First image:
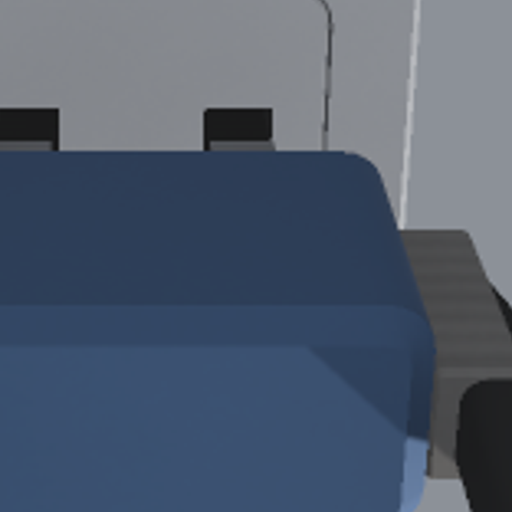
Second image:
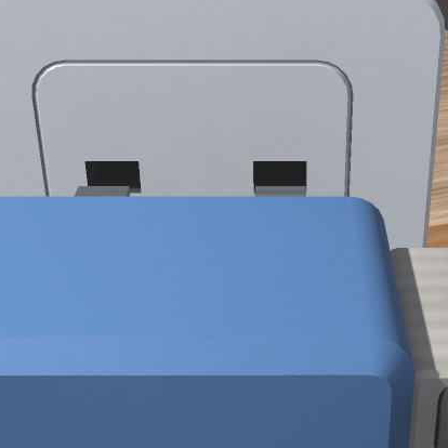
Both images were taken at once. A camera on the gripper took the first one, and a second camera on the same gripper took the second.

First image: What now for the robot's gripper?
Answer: It's lined up and straight, so push it straight in.
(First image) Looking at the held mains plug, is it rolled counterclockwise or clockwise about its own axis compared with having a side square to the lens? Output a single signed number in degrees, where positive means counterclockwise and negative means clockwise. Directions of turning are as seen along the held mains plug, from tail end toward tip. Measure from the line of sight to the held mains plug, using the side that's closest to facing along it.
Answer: 0
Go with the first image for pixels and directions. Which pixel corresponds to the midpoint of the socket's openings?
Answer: (131, 129)
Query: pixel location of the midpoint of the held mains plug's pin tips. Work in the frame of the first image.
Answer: (130, 156)
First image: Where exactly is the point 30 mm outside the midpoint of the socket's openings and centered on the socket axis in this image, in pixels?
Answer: (131, 284)
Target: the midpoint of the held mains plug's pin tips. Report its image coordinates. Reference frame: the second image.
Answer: (193, 198)
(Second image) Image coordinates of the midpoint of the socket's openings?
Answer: (196, 177)
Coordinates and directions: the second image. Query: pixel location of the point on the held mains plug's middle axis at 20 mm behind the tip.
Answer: (176, 286)
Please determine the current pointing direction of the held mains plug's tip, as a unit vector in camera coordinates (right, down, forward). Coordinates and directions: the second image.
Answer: [0.00, -0.46, 0.89]
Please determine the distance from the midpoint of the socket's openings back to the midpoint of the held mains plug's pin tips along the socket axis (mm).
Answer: 5.9
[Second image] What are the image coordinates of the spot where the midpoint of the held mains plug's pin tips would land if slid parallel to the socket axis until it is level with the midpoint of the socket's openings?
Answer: (197, 177)
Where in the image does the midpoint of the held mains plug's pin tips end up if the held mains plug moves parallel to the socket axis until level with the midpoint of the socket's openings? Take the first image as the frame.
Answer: (130, 130)
